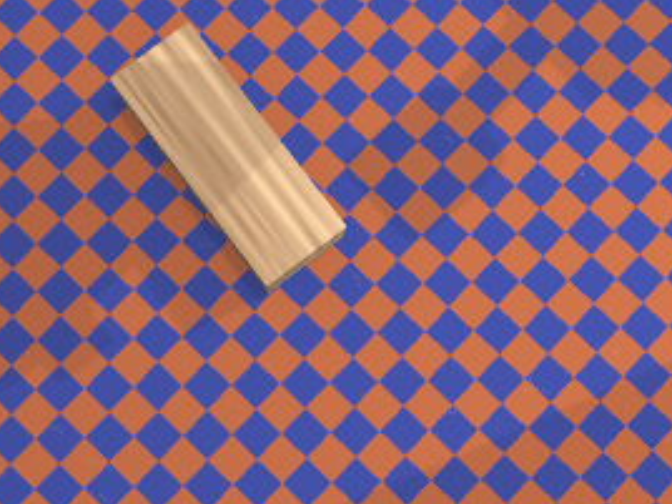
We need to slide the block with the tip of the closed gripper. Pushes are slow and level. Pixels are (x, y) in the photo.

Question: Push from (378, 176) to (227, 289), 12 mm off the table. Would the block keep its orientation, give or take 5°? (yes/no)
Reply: no
